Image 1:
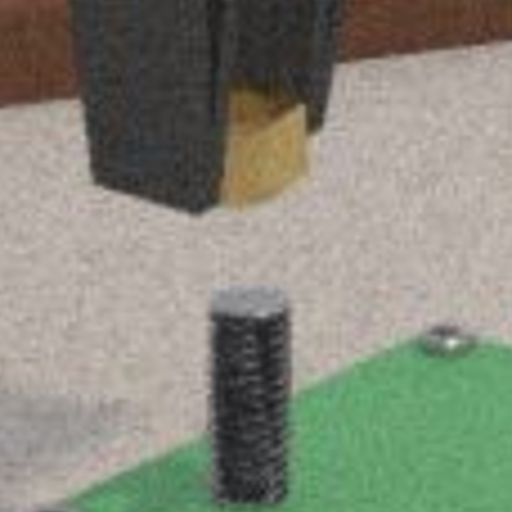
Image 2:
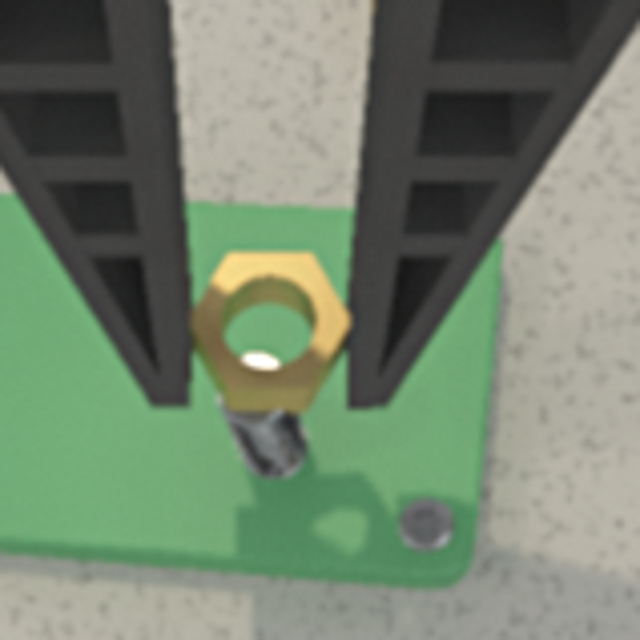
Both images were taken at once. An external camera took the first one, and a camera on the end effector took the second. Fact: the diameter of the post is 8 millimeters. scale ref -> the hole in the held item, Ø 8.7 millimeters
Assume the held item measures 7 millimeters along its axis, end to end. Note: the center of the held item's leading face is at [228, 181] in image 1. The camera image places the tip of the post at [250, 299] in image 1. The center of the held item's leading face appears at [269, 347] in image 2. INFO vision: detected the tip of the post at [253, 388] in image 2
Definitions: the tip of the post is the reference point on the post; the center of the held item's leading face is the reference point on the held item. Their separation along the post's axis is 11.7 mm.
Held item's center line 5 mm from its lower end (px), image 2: [269, 327]
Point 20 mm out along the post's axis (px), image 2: [223, 306]
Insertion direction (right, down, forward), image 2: [0.15, 0.20, 0.97]
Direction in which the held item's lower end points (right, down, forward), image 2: [0.02, 0.17, 0.99]
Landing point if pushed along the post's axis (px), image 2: [283, 392]
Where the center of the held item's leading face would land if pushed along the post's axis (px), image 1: [227, 308]
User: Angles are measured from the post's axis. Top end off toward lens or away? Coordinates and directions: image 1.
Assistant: toward
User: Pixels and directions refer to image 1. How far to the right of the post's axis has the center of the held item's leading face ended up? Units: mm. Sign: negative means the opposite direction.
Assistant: -2.1
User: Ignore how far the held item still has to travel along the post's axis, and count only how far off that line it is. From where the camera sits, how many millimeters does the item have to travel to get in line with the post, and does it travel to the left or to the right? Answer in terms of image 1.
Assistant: 2.1 mm, to the right
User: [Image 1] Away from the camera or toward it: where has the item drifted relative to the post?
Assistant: Toward it
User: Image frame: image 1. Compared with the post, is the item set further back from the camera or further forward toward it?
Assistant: Further forward
